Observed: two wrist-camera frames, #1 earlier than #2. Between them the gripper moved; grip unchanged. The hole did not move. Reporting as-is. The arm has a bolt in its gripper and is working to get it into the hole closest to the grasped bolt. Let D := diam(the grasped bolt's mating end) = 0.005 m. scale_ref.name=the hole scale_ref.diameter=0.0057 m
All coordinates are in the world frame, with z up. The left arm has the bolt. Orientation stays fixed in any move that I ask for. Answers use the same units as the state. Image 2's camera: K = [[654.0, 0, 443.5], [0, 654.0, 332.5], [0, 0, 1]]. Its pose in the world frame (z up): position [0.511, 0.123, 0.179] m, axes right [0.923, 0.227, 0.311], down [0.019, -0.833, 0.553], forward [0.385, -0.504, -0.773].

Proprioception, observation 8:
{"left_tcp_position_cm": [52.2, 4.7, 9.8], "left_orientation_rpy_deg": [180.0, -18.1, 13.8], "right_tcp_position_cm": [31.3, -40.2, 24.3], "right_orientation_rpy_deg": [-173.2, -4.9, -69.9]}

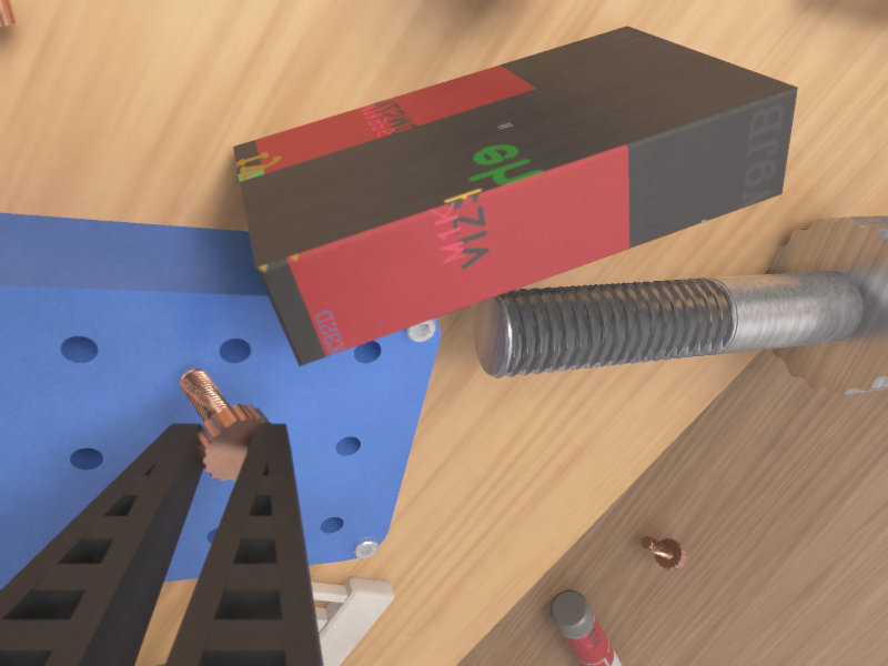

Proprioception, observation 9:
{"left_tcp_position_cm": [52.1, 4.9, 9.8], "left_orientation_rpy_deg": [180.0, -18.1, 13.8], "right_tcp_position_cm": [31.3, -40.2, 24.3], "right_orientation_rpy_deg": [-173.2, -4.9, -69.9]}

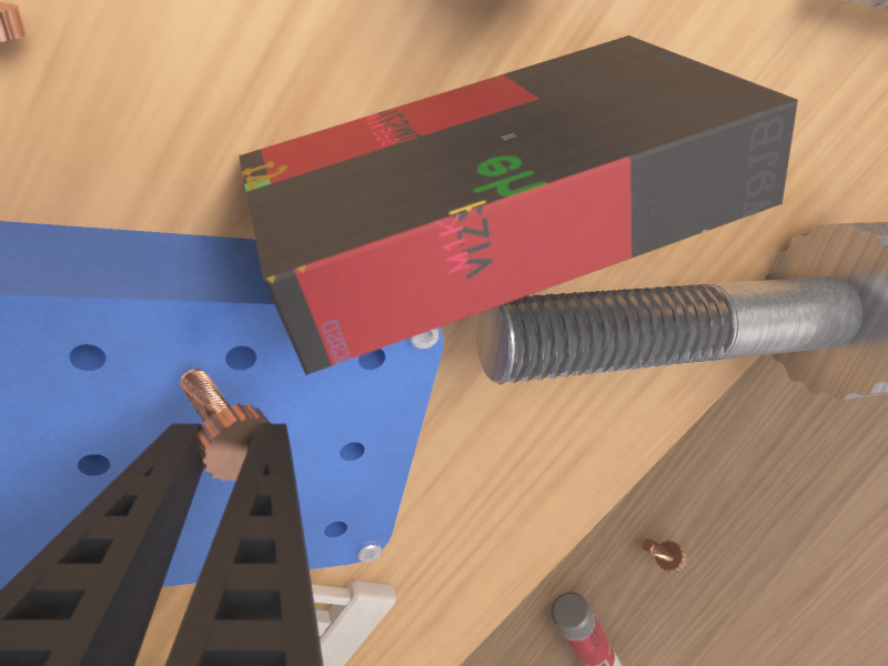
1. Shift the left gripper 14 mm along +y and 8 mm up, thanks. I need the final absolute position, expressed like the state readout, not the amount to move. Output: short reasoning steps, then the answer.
Now at [52.1, 4.9, 9.8]
Move by [0.0, 1.4, 0.8]
x: 52.1 + 0.0 = 52.1
y: 4.9 + 1.4 = 6.3
z: 9.8 + 0.8 = 10.6
Final answer: [52.1, 6.3, 10.6]
